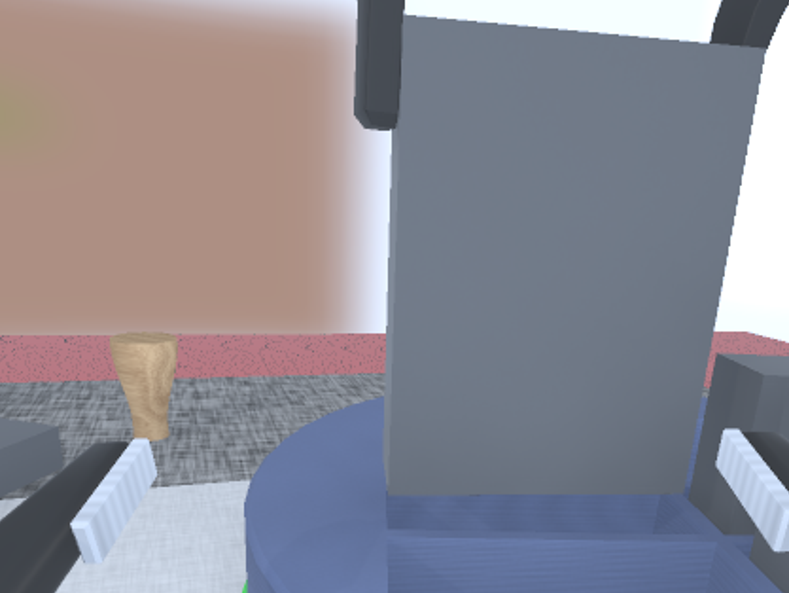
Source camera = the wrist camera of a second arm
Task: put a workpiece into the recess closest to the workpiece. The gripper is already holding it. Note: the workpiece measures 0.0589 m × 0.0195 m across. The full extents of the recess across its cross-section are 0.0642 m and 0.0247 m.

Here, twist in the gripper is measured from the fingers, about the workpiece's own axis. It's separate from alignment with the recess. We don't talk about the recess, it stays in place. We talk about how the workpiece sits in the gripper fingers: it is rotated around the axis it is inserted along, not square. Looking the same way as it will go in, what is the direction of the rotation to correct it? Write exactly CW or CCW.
CCW
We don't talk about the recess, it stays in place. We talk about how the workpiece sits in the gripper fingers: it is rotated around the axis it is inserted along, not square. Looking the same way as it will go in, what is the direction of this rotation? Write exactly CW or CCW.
CW
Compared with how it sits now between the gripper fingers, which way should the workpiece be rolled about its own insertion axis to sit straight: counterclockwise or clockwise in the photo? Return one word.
counterclockwise
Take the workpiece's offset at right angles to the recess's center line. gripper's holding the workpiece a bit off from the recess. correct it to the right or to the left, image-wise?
to the right
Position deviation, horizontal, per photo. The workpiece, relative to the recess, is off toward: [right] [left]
Left
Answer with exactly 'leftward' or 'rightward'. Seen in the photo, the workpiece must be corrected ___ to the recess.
rightward
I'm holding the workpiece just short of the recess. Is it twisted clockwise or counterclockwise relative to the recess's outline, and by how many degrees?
Counterclockwise, 3 degrees.
